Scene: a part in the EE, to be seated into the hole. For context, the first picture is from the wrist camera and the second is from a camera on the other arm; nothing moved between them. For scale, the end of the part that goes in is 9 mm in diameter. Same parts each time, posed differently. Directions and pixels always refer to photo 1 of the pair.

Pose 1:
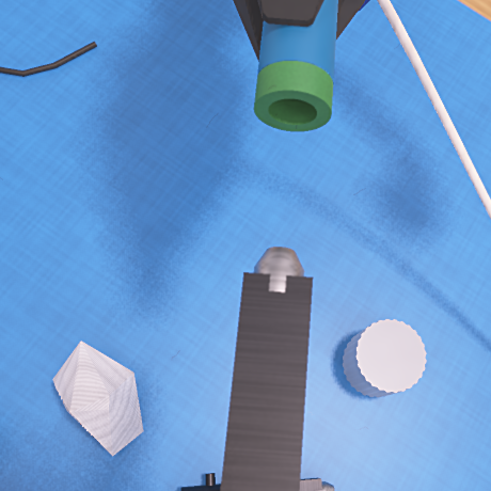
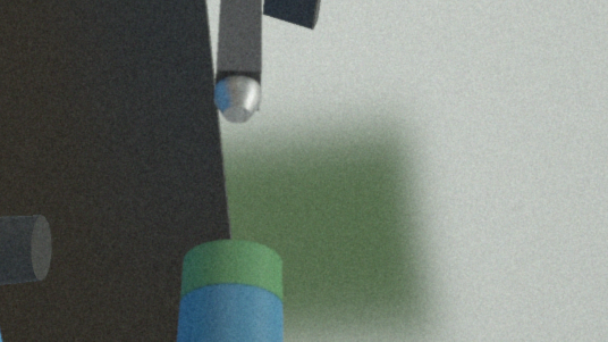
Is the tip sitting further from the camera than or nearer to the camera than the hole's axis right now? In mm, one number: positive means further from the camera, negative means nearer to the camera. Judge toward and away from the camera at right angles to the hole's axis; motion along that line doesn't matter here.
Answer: 0
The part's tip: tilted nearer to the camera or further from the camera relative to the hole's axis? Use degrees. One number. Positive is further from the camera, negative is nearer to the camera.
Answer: 0
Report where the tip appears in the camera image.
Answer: (280, 251)
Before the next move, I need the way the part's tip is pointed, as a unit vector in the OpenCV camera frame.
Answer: [0.06, -0.92, 0.40]

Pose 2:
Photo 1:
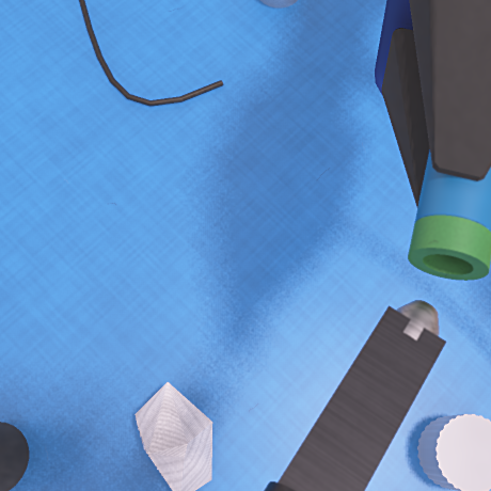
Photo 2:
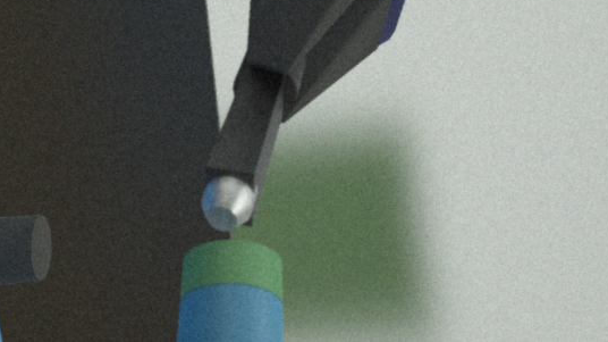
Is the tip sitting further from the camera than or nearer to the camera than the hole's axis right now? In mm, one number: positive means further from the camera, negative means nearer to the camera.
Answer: 2
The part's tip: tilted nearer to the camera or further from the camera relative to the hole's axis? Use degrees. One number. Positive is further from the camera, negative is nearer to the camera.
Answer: 14
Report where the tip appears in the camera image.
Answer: (425, 309)
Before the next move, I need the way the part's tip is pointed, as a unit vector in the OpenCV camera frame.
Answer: [0.53, -0.67, 0.52]

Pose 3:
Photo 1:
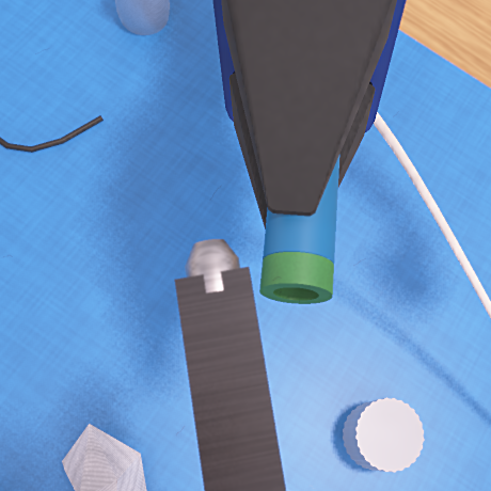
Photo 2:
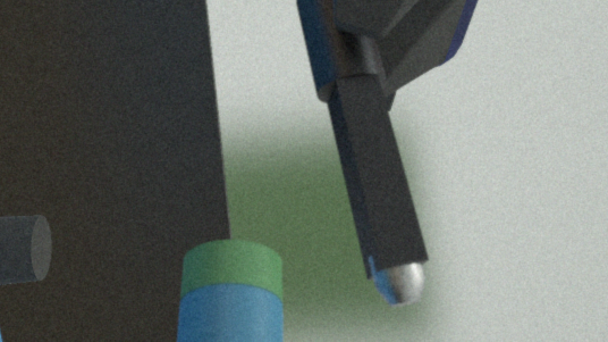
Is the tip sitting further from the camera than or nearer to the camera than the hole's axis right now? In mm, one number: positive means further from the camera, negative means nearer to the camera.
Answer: -30
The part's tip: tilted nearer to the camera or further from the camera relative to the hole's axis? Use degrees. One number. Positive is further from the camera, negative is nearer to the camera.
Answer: -10
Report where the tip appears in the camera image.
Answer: (208, 242)
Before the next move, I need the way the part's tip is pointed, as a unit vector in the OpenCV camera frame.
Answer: [-0.18, -0.96, 0.21]

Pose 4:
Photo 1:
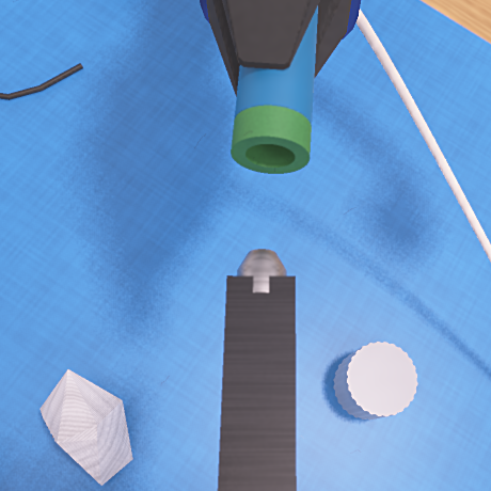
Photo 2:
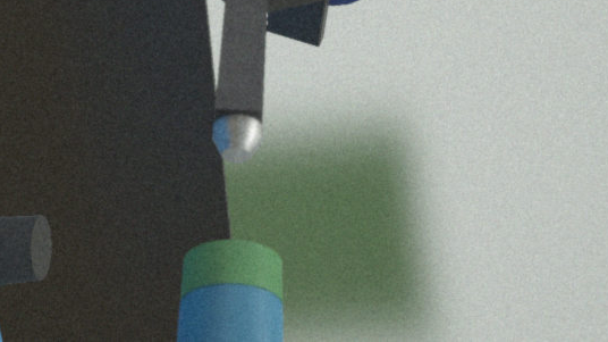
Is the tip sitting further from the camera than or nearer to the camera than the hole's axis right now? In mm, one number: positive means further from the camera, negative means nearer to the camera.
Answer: 0
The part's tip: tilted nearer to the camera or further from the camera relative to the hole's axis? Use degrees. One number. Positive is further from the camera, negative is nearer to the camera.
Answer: 2
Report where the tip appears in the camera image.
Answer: (262, 254)
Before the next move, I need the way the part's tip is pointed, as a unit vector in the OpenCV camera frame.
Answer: [-0.02, -0.90, 0.43]

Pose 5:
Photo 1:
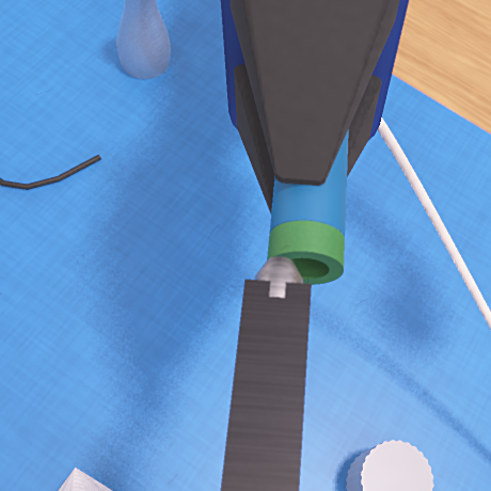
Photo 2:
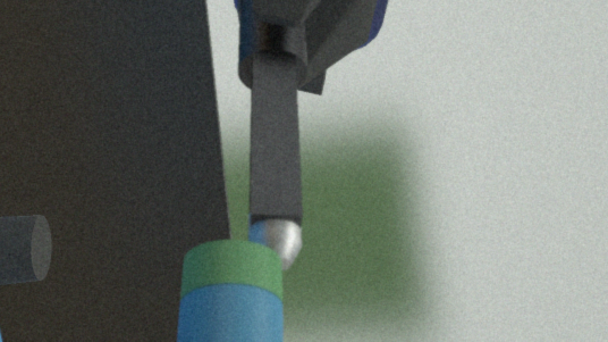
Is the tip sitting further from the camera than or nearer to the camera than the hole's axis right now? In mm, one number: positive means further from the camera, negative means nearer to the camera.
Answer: -7
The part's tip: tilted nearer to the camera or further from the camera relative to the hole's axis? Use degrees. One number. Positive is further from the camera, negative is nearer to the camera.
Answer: 0
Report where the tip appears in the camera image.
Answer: (280, 262)
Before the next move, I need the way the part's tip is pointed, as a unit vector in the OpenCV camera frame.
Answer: [0.05, -0.86, 0.51]
